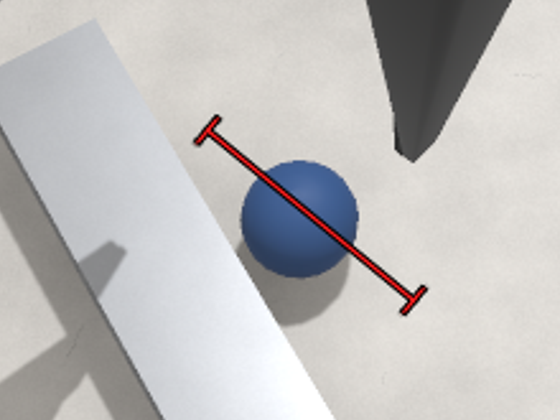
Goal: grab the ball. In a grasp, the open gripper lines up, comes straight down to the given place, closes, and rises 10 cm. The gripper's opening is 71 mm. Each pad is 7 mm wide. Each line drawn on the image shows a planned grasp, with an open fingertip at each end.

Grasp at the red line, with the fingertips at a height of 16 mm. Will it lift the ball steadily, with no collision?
Yes
